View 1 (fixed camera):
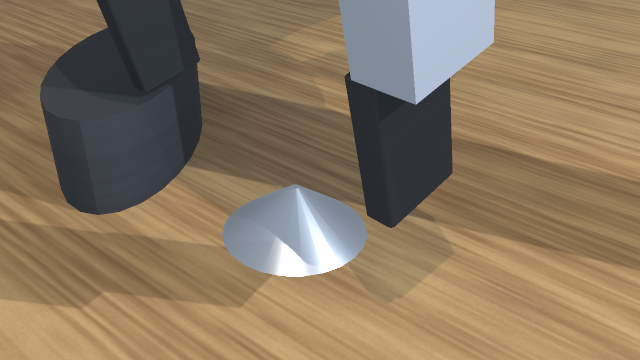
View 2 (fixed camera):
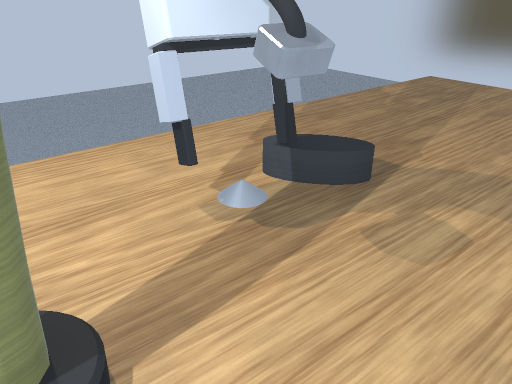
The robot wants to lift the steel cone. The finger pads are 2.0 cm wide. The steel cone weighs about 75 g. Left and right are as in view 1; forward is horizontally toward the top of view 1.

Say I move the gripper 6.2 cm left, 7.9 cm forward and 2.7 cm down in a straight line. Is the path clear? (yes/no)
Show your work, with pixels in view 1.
Path of the gripper's tip: [267, 122] to [134, 96]
Height above the table: 3.9 cm to 1.2 cm
After 0.9 cm, a finger hits the oval block at [134, 90].
Answer: no
